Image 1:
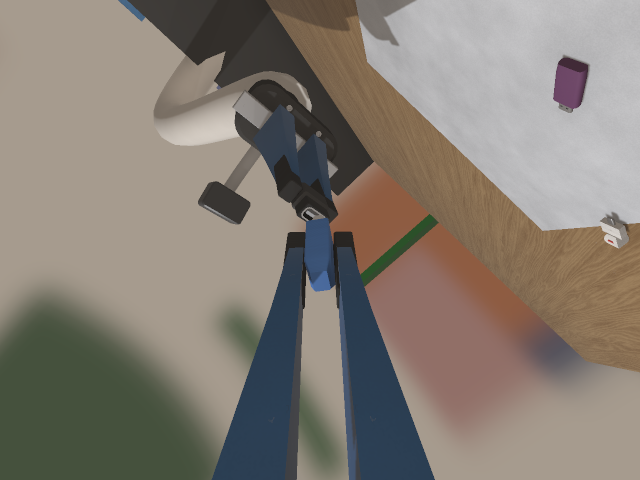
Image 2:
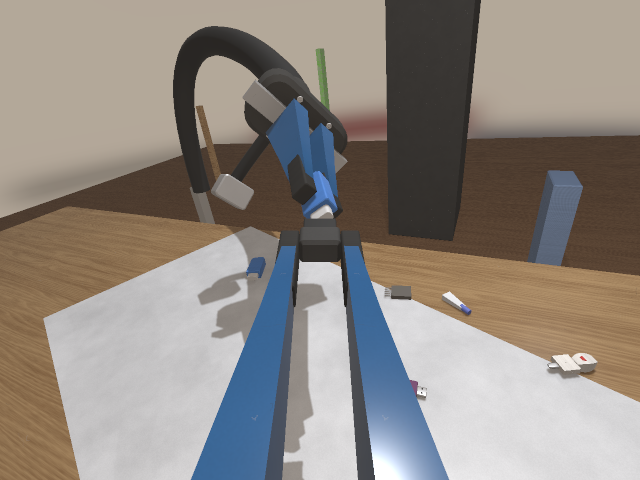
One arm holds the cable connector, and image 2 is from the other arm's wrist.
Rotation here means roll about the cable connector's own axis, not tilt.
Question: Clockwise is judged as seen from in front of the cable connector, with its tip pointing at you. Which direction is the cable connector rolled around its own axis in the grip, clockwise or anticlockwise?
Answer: clockwise
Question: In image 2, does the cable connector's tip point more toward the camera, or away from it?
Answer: toward
